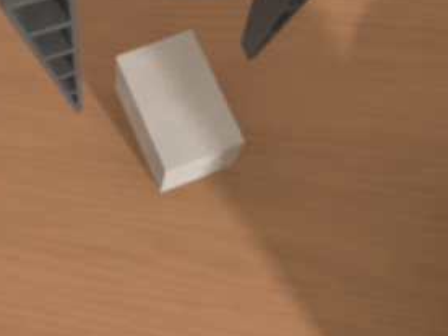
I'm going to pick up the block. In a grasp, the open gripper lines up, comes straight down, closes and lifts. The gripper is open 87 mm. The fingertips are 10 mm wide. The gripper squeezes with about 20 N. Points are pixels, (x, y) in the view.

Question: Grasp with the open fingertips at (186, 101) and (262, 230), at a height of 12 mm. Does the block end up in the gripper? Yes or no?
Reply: No
